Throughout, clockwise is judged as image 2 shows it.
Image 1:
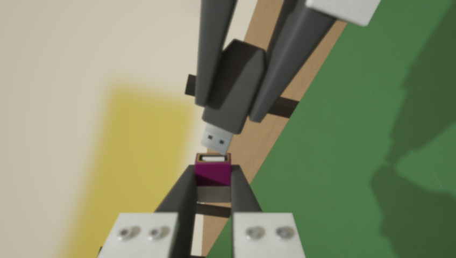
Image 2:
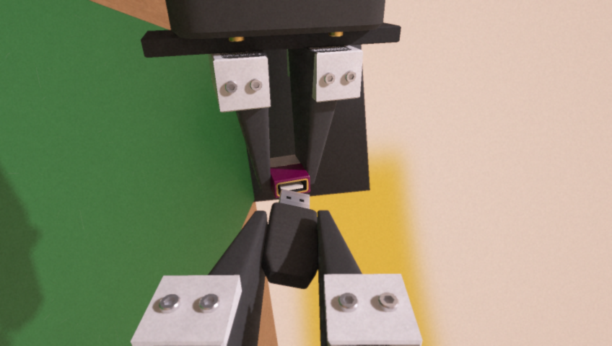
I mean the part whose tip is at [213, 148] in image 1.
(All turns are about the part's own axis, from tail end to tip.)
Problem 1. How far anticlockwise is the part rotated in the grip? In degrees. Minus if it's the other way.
-15
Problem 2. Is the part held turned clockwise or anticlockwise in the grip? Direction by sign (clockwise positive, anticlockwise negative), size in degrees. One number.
15
